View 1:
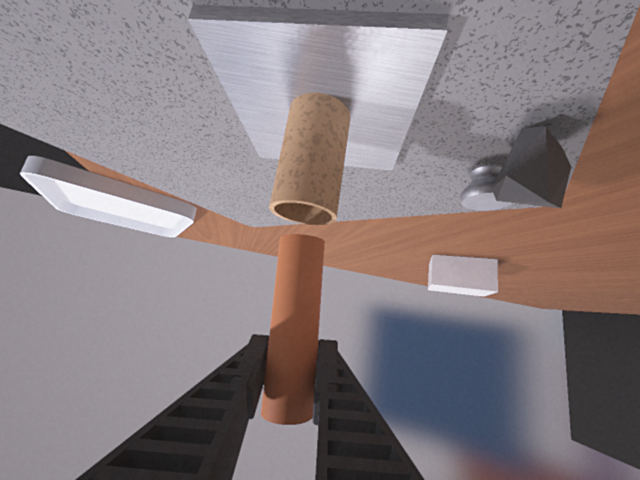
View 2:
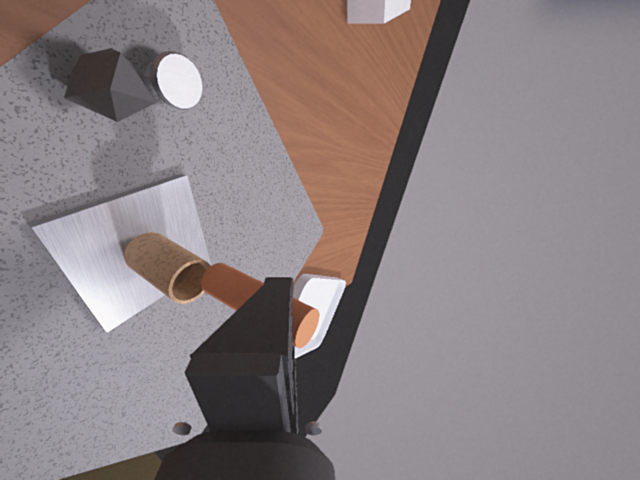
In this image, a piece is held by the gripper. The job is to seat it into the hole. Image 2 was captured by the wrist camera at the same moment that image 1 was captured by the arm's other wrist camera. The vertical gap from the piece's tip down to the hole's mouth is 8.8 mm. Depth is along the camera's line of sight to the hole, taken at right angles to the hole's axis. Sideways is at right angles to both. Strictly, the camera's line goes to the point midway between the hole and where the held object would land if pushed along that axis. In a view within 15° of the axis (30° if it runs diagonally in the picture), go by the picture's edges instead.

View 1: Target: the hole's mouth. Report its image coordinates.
(303, 214)
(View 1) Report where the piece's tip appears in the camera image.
(302, 240)
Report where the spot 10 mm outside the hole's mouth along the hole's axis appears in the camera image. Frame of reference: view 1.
(299, 236)
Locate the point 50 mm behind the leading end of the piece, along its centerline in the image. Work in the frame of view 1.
(292, 359)
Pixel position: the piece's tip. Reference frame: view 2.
(216, 278)
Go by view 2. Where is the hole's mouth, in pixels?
(192, 281)
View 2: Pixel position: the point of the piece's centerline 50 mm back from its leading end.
(278, 312)
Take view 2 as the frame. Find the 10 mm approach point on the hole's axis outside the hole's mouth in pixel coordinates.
(203, 288)
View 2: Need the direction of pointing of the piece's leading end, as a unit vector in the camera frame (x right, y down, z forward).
[-0.83, -0.28, 0.47]
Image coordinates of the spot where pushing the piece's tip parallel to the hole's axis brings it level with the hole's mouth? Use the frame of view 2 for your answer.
(206, 272)
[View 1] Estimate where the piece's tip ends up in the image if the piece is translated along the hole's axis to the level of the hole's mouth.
(305, 221)
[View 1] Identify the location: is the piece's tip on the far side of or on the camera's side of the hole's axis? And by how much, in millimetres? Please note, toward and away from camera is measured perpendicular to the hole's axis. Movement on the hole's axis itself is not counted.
Far side, 10.0 mm
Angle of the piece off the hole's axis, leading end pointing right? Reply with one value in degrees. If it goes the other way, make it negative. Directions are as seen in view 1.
-4
